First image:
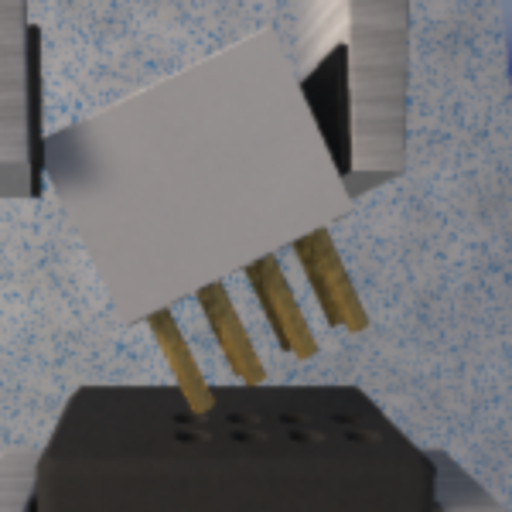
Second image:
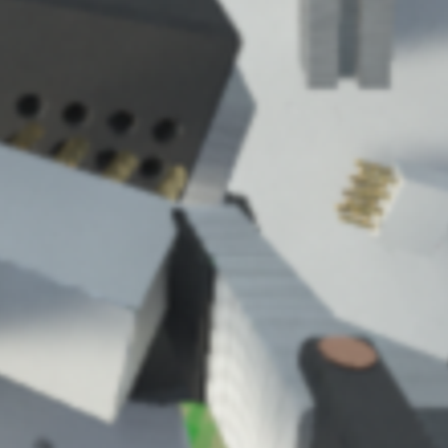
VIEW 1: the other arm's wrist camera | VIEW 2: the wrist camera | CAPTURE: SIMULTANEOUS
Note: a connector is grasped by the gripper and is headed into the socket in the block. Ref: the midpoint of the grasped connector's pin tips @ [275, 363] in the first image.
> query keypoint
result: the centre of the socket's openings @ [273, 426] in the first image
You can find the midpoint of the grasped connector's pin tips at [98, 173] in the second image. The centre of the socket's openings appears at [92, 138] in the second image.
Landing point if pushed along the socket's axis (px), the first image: [273, 427]
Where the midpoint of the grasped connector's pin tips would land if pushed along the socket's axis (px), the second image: [92, 140]
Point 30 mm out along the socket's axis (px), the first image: [279, 219]
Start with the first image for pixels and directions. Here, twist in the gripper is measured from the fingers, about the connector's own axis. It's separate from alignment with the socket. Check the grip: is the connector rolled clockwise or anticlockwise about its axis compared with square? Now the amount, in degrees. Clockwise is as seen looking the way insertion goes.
Clockwise, 5.9 degrees
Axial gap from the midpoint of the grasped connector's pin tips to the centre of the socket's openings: 9.7 mm
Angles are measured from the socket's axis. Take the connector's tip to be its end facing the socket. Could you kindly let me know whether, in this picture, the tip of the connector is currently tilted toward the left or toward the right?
The tip is tilted toward the right.
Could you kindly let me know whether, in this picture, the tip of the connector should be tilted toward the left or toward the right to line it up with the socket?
The tip should be tilted toward the left.
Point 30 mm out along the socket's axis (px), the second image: [118, 256]
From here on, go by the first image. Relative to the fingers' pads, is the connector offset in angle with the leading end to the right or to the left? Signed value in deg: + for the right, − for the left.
26.5
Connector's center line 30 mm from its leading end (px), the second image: [28, 270]
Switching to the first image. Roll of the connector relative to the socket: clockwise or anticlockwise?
Anticlockwise
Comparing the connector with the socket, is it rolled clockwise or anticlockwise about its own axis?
Anticlockwise
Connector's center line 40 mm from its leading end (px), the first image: [149, 102]
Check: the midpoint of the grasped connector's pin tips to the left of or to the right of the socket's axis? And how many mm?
0.0 mm
